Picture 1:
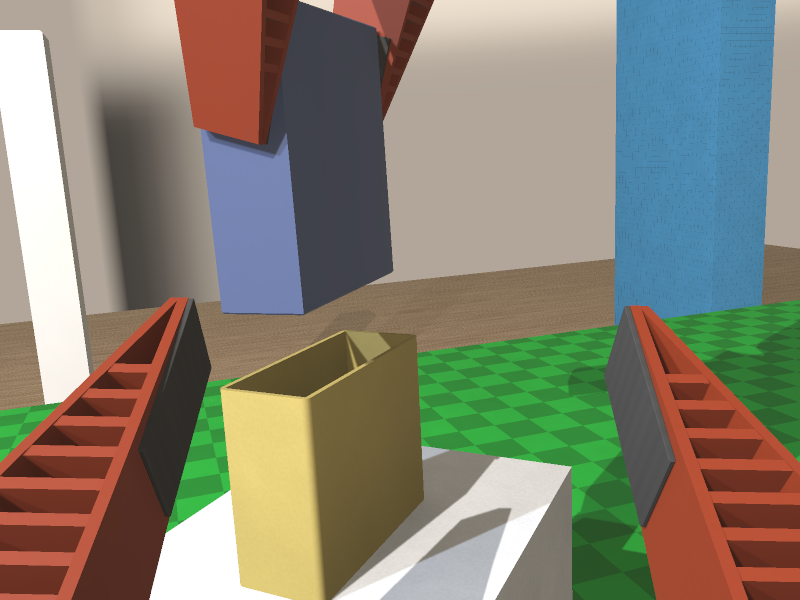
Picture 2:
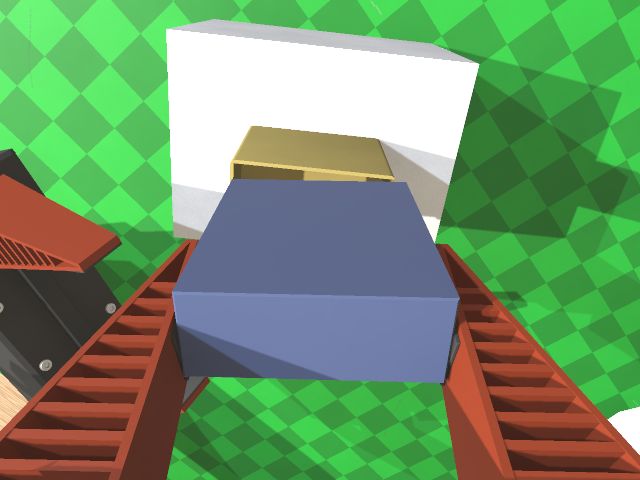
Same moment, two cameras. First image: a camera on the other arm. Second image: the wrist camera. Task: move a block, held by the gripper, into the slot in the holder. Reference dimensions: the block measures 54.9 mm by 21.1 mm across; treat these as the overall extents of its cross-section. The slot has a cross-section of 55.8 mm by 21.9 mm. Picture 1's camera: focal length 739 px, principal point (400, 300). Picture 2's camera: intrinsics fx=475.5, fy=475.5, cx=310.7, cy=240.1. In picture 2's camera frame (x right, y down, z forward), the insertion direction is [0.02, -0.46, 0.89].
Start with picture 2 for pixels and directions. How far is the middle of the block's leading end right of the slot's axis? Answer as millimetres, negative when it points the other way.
3.0
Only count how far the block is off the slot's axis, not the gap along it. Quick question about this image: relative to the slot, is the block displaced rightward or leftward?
It's displaced rightward.
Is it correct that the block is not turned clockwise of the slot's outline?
Yes
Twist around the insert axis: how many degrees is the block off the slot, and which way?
5°, counterclockwise
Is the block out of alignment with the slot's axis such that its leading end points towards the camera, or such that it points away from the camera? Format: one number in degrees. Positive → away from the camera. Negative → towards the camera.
1
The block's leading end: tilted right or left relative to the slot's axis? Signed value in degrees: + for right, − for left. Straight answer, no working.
0
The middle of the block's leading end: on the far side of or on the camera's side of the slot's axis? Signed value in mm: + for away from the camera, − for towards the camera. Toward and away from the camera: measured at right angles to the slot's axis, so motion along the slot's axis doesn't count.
-3.4
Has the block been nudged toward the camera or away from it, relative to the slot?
Toward it
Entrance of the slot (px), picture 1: (328, 359)
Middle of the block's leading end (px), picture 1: (317, 291)
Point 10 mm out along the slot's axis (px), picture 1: (325, 321)
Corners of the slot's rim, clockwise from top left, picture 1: (224, 388), (345, 331), (412, 335), (305, 397)
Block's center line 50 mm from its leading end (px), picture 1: (299, 90)
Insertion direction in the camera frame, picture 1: [0.05, 0.98, 0.20]
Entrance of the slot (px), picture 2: (309, 200)
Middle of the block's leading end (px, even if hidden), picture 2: (318, 210)
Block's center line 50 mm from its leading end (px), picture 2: (315, 294)
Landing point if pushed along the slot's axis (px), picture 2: (318, 191)
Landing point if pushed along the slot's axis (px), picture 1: (322, 355)
